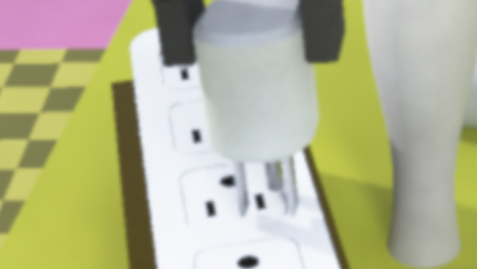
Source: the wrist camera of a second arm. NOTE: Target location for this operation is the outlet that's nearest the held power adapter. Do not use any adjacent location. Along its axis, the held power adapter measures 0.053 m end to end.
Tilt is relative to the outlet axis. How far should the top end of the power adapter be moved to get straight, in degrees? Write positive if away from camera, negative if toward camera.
-4.4°

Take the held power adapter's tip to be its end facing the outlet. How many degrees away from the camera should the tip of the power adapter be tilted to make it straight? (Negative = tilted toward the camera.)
4.4°

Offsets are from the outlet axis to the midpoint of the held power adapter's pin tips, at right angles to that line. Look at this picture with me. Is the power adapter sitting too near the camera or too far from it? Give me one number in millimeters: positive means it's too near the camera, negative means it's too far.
+7 mm

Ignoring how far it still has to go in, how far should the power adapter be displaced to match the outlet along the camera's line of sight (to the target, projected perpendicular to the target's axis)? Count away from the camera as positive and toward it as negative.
+7 mm

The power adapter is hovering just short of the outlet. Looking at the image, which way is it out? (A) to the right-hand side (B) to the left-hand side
A

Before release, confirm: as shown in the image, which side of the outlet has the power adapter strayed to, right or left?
Right

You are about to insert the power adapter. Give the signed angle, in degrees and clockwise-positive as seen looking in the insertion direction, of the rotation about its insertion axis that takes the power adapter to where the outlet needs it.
-17.0°

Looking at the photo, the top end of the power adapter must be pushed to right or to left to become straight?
right

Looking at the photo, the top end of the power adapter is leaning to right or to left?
left

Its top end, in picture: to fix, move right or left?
right
